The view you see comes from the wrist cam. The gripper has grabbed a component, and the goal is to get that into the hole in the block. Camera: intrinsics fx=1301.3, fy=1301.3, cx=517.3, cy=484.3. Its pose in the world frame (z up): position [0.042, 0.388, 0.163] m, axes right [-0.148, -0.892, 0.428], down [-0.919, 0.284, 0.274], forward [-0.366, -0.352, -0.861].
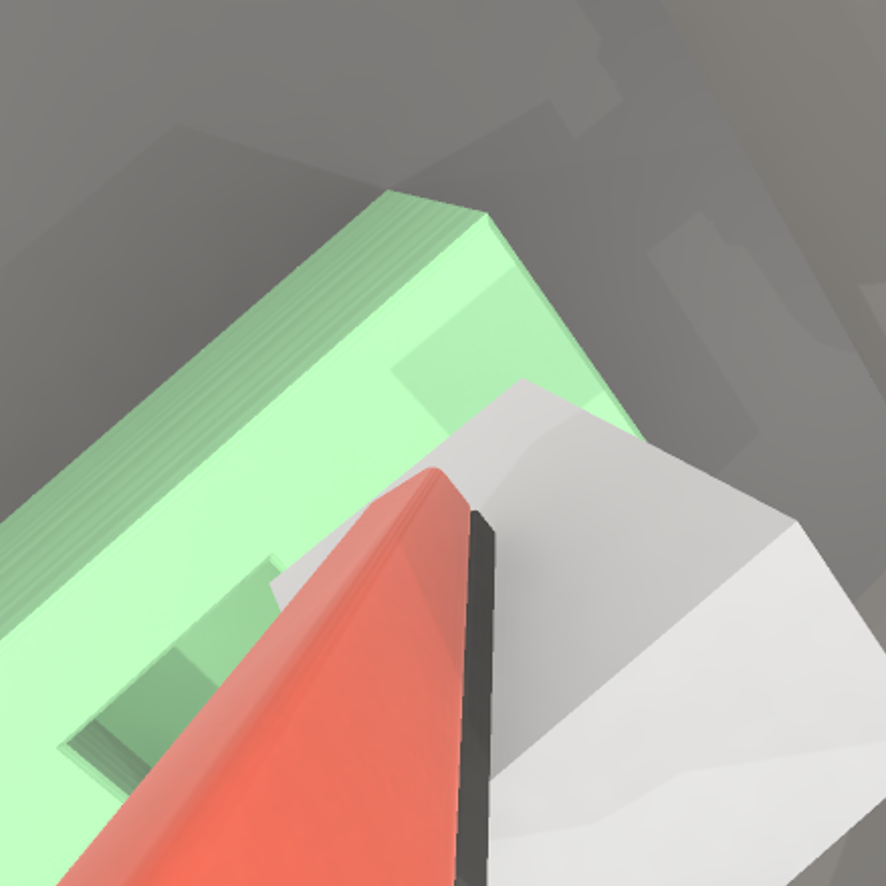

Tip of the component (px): (457, 553)
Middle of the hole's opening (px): (227, 706)
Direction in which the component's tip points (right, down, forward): [-0.30, -0.24, 0.92]
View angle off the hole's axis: 29°
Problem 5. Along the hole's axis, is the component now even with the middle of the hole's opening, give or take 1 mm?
No
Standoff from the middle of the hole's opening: 29 mm
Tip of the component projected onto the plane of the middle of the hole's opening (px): (341, 458)
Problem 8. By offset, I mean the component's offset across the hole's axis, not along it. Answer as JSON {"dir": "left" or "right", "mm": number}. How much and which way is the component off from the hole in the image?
{"dir": "right", "mm": 13}
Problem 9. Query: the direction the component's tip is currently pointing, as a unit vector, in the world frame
[-0.08, -0.12, -0.99]
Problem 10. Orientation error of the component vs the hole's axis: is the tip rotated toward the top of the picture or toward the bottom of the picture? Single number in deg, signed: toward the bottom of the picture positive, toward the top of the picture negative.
3
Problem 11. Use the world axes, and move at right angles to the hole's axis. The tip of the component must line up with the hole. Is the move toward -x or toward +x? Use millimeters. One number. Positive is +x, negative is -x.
-21
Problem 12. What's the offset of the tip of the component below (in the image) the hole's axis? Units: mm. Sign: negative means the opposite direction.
-24
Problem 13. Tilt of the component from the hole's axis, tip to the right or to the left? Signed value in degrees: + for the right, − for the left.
8
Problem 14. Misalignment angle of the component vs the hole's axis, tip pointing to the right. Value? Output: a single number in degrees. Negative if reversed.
8
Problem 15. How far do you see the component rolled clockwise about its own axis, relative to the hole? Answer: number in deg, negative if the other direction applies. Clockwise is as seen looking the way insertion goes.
2
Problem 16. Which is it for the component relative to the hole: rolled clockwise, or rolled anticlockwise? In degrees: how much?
2° clockwise
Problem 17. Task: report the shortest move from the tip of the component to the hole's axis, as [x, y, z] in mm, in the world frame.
[-21.2, 16.3, 0.0]
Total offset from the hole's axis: 27 mm
